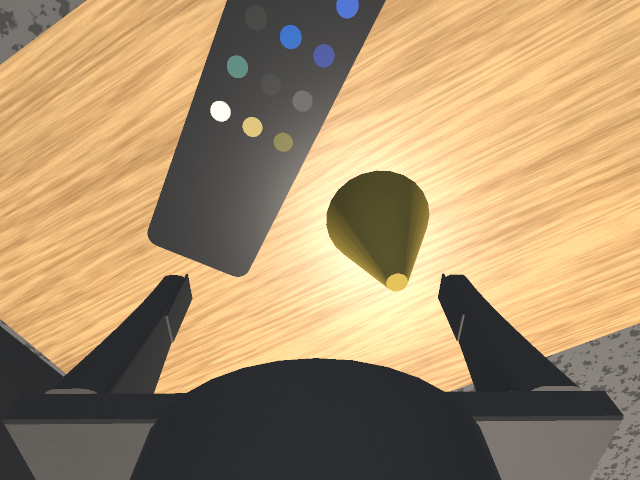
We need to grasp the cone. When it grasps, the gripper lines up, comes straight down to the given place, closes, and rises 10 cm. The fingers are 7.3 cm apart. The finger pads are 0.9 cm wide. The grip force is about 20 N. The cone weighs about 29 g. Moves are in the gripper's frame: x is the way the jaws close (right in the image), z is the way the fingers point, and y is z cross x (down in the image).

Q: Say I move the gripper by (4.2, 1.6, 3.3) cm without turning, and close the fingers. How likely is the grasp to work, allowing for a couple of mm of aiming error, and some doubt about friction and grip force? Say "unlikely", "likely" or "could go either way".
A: could go either way

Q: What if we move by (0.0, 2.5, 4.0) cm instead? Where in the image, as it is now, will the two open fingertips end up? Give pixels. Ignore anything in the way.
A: (226, 279) and (404, 279)

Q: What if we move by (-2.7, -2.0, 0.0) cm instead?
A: (79, 225) and (352, 225)

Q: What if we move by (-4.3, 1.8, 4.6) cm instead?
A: (123, 256) and (300, 256)

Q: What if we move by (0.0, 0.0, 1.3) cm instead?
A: (201, 262) and (428, 261)

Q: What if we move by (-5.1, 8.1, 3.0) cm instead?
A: (122, 394) and (283, 393)

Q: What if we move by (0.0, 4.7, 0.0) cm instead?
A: (210, 397) and (420, 396)
